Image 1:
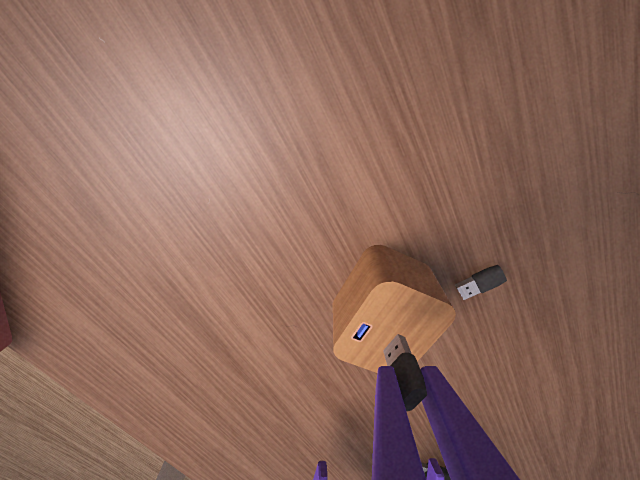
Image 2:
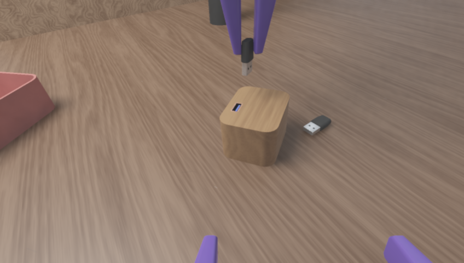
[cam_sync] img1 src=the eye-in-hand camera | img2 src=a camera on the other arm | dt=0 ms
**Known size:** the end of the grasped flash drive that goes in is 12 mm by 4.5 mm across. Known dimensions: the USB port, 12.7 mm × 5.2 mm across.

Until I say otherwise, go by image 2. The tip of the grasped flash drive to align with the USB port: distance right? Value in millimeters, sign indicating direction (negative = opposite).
-10.4

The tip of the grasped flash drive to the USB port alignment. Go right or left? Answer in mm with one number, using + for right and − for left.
-10.4

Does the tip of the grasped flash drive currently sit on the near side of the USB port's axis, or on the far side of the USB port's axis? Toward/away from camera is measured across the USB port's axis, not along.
Far side

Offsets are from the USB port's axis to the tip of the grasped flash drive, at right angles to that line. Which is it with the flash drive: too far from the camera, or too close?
Too far from the camera, 17.7 mm.

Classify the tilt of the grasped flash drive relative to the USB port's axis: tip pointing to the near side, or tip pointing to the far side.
Near side

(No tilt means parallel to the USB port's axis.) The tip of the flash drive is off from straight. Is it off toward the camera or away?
toward

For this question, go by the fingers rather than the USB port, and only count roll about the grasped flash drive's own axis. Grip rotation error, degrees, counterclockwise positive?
-30°

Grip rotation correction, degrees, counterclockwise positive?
+30°
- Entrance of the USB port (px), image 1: (361, 332)
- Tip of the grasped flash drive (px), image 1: (394, 343)
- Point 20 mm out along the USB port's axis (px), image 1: (365, 361)
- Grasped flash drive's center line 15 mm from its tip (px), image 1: (402, 369)
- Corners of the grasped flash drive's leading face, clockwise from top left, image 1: (397, 333), (405, 337), (390, 354), (382, 350)
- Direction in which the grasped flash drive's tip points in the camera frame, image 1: [-0.01, -0.40, 0.92]
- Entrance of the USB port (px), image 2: (236, 107)
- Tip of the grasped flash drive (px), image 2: (247, 73)
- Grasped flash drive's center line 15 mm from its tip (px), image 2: (247, 56)
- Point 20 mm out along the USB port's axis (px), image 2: (235, 87)
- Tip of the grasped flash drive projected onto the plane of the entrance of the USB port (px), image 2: (247, 96)
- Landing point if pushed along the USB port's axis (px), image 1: (385, 309)

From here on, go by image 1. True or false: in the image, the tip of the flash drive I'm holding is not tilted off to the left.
False

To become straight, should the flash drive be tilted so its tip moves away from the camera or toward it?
It should be tilted so its tip moves toward the camera.

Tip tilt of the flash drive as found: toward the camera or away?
As found, the tip is tilted 3° away from the camera.

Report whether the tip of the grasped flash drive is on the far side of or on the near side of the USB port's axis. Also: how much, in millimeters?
13.8 mm to the near side

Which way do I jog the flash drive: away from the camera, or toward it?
away
